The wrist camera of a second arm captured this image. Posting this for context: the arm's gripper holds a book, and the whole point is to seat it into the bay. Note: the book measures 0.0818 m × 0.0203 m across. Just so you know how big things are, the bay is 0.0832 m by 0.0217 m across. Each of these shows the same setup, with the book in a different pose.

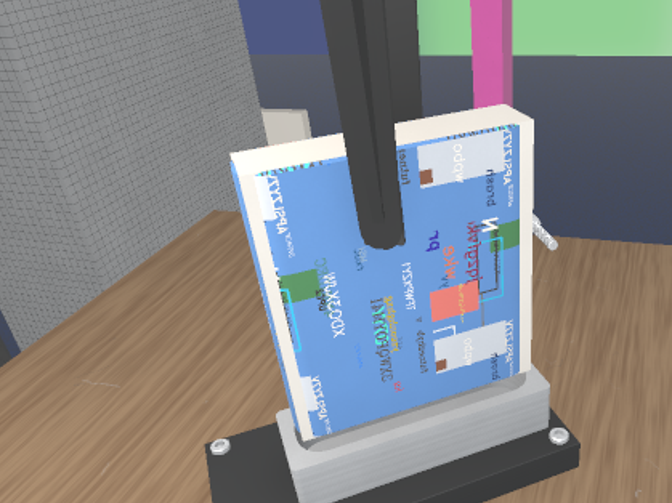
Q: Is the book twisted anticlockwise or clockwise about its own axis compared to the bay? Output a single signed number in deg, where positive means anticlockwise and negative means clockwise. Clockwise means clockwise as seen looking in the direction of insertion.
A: 0
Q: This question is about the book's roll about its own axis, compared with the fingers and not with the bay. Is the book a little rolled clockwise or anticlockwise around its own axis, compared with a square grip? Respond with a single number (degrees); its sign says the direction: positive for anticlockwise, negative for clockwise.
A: +31
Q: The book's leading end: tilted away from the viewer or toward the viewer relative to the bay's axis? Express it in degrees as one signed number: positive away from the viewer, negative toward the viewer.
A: 0
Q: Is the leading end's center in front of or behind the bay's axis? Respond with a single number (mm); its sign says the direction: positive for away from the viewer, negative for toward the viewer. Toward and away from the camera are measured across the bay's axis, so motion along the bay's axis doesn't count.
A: -0.1
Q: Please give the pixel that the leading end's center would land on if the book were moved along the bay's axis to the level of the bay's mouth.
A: (413, 399)

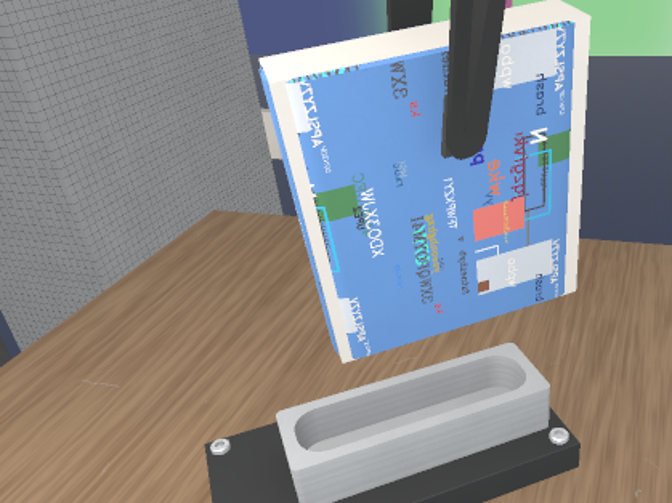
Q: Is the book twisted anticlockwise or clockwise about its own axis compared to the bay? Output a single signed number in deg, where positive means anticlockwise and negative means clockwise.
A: -3
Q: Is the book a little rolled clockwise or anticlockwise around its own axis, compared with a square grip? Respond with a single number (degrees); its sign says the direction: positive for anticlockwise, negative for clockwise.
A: -10
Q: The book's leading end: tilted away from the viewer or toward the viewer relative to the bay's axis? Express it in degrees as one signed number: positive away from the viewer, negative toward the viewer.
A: +7
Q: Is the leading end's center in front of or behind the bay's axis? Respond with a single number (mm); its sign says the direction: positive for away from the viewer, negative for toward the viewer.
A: +7.2
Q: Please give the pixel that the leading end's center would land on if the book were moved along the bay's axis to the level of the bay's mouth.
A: (457, 382)

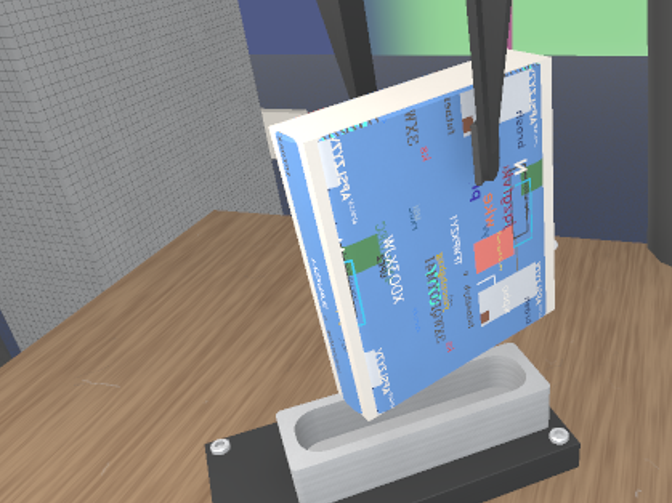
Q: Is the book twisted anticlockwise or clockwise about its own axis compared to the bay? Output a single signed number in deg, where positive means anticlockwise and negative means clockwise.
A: +16
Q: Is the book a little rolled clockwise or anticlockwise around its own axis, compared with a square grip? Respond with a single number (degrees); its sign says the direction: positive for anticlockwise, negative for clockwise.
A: -31
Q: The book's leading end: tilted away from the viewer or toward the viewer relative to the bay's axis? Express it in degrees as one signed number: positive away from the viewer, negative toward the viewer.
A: +2
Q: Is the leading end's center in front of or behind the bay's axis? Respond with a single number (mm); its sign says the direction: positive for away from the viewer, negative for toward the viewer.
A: +5.5
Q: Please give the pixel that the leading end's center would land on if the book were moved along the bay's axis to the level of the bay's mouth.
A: (454, 385)
